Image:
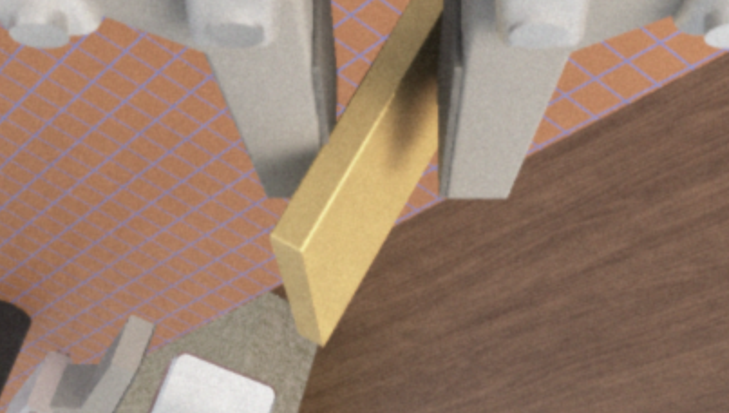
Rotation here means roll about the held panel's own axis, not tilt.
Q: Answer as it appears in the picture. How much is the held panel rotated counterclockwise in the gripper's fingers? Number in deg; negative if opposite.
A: -28.7
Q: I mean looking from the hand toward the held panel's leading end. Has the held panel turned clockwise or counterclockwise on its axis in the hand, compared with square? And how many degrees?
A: 28.7 deg clockwise
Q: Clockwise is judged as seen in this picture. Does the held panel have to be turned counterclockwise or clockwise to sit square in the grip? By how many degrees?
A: 28.7 deg counterclockwise
